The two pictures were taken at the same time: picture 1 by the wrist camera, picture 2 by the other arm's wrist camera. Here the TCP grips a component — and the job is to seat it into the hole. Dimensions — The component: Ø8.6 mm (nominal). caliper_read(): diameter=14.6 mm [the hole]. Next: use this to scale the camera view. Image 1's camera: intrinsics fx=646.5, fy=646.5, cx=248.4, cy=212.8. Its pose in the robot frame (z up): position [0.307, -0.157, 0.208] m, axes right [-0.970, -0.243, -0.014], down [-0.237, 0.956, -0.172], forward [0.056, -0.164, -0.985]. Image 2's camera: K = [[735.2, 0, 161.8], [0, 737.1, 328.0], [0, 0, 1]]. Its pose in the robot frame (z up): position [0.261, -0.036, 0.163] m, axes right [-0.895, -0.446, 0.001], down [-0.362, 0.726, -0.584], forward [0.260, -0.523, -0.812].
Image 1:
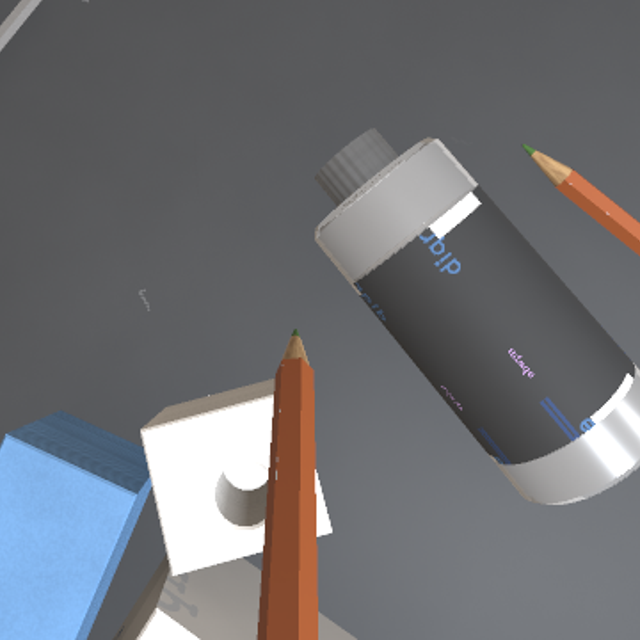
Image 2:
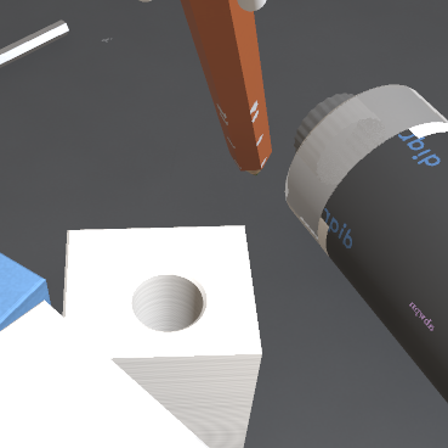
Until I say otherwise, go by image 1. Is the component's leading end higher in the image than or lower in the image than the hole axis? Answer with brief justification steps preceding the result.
Leading end at (295, 330), hole at (245, 494)
Gap along the axis ≈ 1.9 mm
Pushed straight in, it lands at (295, 330)
Its miss has a component of 164.5 px up in the image
Scale that way ≈ 4.29 px/mm
Offset = 164.5 / 4.29 = 38.3 mm
Final answer: Higher

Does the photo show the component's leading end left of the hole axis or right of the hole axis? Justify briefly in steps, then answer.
Leading end at (295, 330), hole at (245, 494)
Gap along the axis ≈ 1.9 mm
Pushed straight in, it lands at (295, 330)
Its miss has a component of 50.9 px right
Scale that way ≈ 4.13 px/mm
Offset = 50.9 / 4.13 = 12.3 mm
Final answer: Right

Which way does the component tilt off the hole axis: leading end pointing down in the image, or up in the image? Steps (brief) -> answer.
Leading end at (295, 330)
50 mm back along its center line: (291, 493)
If it were straight, that would be at (312, 332)
The difference has a component of 168.0 px down in the image
At about 6.08 px/mm, that's 168.0 / 6.08 = 27.6 mm
Its tail end leans asin(27.6 / 50) = 34° that way, so its leading end points up in the image
Final answer: Up
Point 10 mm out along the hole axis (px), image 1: (244, 506)
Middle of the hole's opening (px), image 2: (167, 299)
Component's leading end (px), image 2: (255, 173)
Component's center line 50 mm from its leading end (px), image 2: (236, 91)
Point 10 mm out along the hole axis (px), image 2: (167, 267)
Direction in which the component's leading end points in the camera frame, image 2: [0.19, 0.06, 0.98]
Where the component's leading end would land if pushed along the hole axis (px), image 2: (254, 180)
